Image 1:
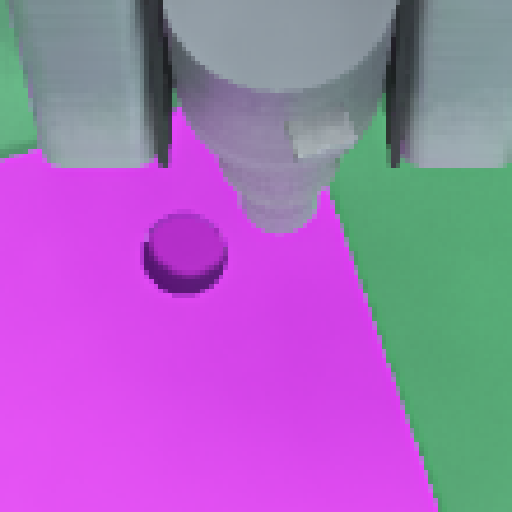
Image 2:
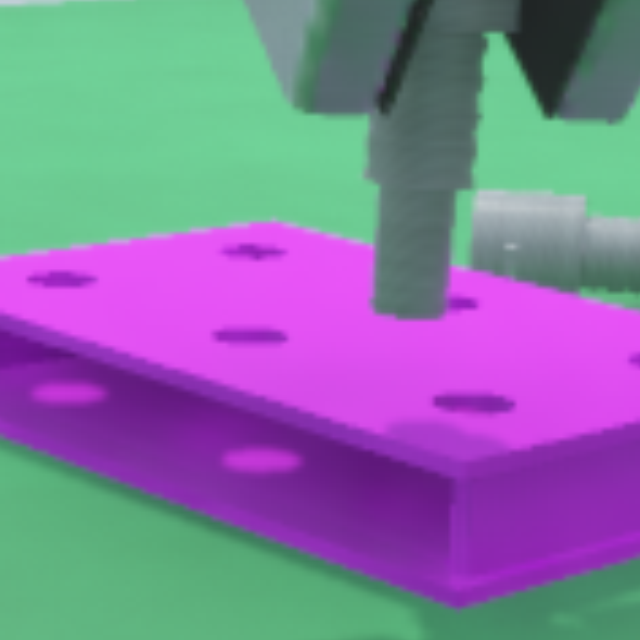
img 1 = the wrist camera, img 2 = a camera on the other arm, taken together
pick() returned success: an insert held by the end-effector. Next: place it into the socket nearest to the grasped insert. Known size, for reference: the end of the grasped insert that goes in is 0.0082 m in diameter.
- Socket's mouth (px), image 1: [184, 253]
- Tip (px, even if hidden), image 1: [279, 195]
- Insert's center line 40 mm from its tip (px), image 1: [279, 18]
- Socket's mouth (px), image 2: [473, 403]
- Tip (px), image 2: [407, 312]
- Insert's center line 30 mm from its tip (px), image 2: [431, 22]
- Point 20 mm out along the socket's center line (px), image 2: [482, 222]
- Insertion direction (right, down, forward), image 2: [-0.04, 0.93, 0.36]
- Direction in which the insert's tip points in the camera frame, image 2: [-0.08, 0.94, 0.33]
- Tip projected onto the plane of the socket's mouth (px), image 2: [403, 415]
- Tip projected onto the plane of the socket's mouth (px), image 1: [273, 232]
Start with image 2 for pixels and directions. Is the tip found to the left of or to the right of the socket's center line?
Left
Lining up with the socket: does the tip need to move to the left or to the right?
Right
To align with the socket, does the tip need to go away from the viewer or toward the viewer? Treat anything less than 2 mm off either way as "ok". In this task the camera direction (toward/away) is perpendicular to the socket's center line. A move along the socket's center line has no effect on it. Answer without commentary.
Away
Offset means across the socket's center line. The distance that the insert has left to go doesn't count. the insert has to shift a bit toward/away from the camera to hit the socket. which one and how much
away, 7 mm
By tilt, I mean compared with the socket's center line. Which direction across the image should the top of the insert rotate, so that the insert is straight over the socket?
Left
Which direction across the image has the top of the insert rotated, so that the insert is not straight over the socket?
Right
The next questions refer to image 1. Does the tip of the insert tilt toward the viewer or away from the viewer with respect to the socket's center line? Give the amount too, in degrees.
Away, 0.9°
